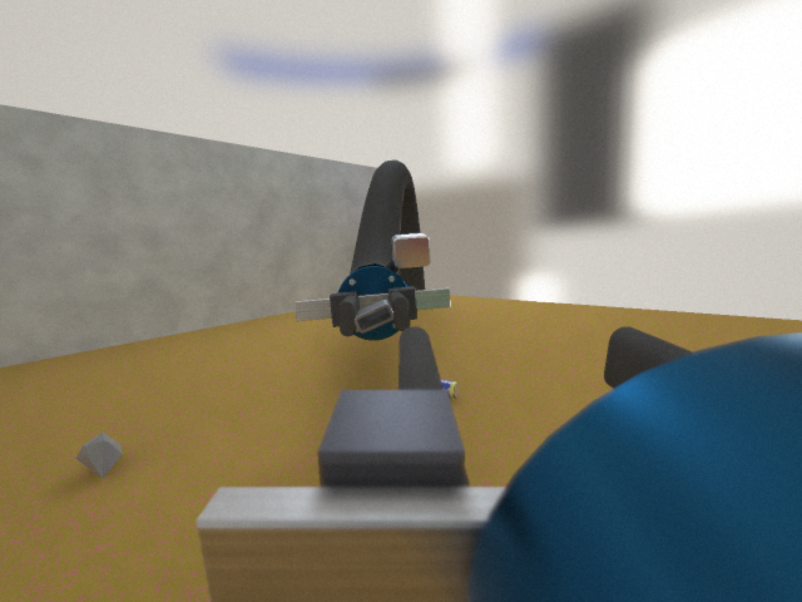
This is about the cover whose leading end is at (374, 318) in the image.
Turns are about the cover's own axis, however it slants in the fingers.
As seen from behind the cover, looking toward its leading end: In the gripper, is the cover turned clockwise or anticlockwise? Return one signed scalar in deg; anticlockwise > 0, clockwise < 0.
-19.4
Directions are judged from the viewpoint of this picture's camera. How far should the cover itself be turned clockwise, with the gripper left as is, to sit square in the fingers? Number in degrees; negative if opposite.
19.4
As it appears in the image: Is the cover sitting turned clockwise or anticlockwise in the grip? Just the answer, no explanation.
anticlockwise
